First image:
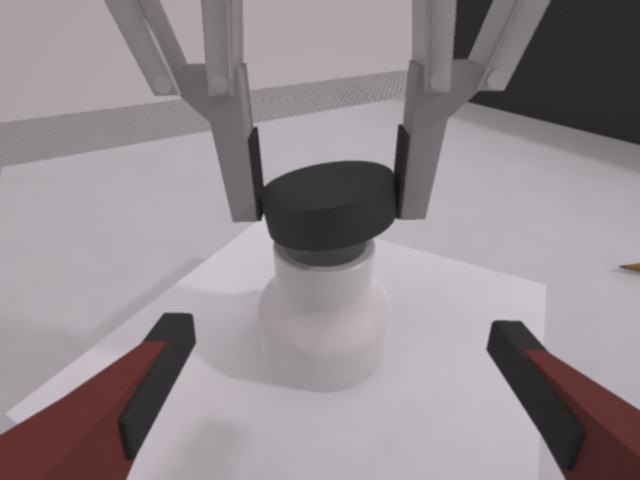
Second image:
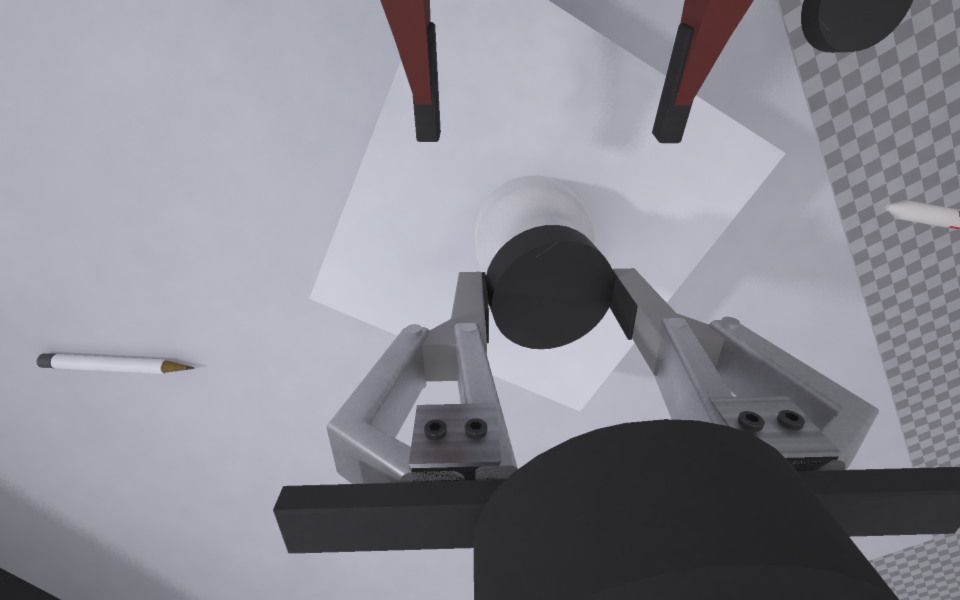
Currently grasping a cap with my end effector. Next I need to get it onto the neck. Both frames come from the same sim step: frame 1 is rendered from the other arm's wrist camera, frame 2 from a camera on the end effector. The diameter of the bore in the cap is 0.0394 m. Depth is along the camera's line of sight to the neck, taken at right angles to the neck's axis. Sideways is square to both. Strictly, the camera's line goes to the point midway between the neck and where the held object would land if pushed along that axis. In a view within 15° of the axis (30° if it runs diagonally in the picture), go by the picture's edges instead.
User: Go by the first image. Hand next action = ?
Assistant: Swing the cap's back end 9° right and 5° toward the camera, pivoting on its leading end. Shift the cap 2.5 mm left and 1.9 mm away from the camera. Then guide it straight on.
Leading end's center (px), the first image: (331, 219)
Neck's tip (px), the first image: (324, 241)
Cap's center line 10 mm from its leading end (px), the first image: (327, 192)
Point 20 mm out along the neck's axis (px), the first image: (324, 192)
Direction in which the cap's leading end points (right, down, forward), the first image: [0.16, 0.87, 0.46]
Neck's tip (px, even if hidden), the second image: (545, 273)
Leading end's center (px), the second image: (542, 279)
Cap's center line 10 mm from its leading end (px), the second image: (551, 293)
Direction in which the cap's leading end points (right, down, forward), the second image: [-0.17, -0.54, 0.82]
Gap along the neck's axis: 10.6 mm
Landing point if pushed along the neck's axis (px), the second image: (539, 268)
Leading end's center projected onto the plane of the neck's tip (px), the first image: (331, 244)
